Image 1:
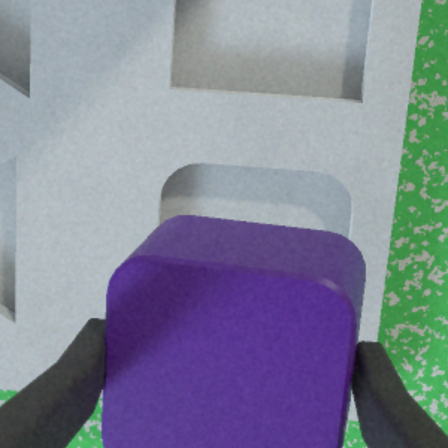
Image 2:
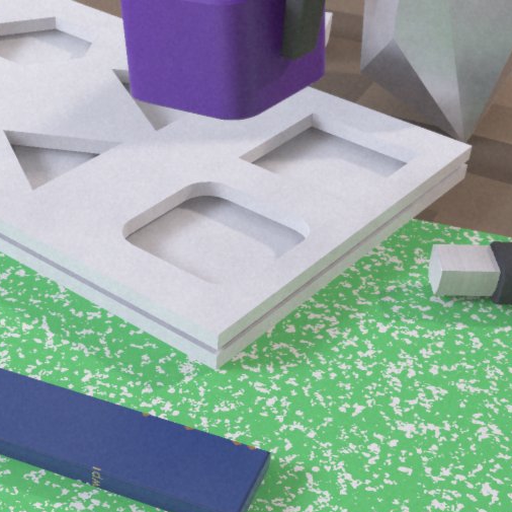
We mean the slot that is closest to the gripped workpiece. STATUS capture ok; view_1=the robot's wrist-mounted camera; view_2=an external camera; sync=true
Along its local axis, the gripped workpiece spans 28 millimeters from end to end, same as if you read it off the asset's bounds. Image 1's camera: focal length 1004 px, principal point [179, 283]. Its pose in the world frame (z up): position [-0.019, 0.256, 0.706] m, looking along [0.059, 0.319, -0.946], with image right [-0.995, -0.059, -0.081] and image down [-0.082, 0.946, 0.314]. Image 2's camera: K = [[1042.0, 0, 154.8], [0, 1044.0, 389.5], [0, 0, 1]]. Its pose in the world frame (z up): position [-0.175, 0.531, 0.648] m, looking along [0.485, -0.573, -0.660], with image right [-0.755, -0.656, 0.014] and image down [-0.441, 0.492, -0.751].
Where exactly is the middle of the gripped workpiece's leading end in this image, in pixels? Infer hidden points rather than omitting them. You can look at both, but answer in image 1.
[250, 325]
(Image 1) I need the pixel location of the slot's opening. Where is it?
[251, 261]
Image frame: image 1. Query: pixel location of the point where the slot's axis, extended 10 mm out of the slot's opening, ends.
[250, 274]
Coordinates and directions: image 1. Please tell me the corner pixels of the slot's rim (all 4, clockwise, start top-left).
[161, 159], [358, 174], [336, 357], [151, 341]
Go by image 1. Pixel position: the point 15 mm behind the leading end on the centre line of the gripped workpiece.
[236, 354]
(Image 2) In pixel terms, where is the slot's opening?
[216, 229]
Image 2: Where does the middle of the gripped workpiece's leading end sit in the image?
[228, 84]
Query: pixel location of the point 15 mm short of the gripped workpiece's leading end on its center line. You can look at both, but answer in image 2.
[224, 26]
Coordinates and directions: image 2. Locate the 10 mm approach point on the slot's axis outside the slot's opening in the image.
[217, 199]
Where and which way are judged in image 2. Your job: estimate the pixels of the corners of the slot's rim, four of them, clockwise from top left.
[108, 232], [204, 175], [322, 226], [229, 293]
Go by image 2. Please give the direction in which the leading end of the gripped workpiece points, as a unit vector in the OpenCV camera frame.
[0.10, 0.81, 0.58]
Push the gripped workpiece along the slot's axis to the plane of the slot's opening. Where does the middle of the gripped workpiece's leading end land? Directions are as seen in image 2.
[218, 228]
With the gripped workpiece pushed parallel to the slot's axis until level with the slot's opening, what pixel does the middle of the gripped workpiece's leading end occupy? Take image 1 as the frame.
[252, 257]
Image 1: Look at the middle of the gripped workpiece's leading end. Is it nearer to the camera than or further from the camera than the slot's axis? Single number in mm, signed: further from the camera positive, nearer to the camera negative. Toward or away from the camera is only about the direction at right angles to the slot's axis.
-0.9
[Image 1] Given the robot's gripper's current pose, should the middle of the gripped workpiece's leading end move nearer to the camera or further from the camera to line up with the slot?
further
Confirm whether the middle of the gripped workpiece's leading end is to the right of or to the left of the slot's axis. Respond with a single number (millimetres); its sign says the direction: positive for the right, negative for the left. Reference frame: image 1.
+0.4
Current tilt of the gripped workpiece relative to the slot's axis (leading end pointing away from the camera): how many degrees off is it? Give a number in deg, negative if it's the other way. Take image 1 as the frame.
0
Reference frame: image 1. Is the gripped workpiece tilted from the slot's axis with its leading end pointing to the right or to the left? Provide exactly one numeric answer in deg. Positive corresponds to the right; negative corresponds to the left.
+8
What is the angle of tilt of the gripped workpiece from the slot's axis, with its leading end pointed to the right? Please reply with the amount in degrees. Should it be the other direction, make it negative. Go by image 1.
+8
